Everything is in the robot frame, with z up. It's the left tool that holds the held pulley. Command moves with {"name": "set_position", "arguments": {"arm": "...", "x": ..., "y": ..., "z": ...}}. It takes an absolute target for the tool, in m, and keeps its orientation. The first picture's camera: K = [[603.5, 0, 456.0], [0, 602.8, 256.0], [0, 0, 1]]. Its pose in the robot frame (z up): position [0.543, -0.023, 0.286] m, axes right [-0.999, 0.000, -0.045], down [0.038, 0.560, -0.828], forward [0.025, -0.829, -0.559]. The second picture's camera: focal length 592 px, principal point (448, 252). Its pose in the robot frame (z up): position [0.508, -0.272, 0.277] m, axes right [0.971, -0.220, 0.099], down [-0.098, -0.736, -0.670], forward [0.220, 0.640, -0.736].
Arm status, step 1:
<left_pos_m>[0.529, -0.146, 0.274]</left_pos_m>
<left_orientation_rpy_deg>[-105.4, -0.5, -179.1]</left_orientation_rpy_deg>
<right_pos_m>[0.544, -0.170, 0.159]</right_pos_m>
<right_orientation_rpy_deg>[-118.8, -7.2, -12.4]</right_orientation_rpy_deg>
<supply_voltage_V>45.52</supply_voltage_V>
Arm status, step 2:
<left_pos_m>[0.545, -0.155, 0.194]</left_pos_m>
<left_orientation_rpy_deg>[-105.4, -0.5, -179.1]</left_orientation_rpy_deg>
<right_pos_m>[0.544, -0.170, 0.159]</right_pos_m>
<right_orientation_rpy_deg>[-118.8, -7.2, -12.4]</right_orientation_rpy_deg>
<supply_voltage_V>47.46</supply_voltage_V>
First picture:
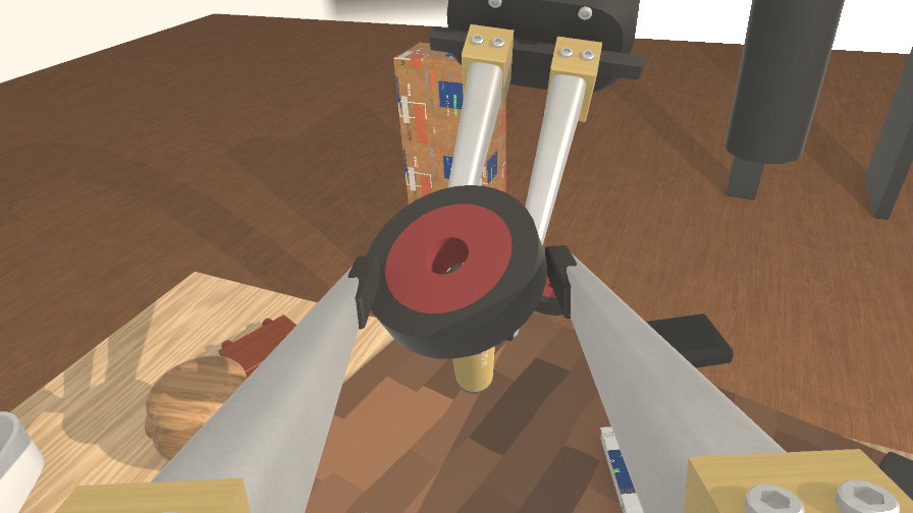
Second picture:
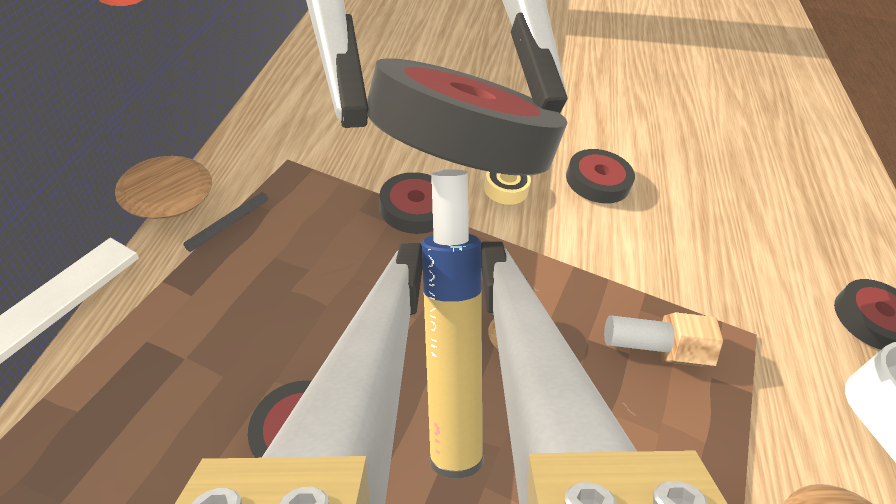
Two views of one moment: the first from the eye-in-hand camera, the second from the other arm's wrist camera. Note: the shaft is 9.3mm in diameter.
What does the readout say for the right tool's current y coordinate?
-0.170
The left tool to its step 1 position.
{"name": "set_position", "arguments": {"arm": "left", "x": 0.529, "y": -0.146, "z": 0.274}}
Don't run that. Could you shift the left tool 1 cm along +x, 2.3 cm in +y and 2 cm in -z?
{"name": "set_position", "arguments": {"arm": "left", "x": 0.555, "y": -0.132, "z": 0.174}}
